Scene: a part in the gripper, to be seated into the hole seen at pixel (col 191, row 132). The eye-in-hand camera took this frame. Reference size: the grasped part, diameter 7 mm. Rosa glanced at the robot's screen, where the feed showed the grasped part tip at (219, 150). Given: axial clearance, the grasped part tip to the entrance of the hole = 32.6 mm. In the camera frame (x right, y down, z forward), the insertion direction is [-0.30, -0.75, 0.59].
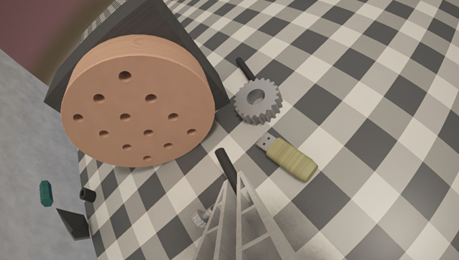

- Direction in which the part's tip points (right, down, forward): [-0.42, -0.70, 0.57]
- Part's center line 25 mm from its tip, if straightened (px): (230, 184)
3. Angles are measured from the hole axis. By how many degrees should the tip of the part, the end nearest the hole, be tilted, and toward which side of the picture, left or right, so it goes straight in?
8° to the right
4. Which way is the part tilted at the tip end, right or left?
Left
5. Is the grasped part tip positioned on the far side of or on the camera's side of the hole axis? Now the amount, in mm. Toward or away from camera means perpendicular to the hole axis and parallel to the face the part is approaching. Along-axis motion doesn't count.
Camera's side, 14.0 mm
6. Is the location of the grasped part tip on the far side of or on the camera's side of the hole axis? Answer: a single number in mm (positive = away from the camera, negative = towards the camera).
-14.0
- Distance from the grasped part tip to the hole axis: 20.9 mm
